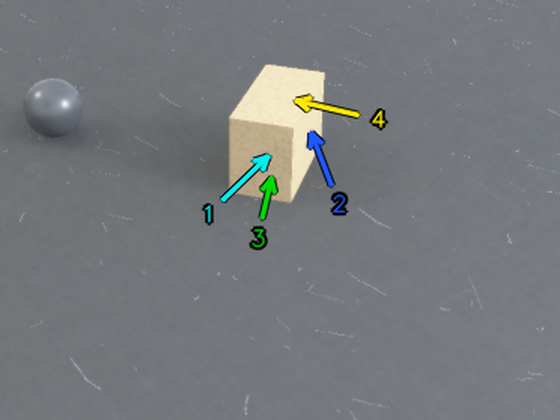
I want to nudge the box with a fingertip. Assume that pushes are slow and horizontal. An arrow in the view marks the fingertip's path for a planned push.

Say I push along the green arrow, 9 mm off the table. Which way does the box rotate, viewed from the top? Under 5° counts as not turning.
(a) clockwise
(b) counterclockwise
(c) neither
c
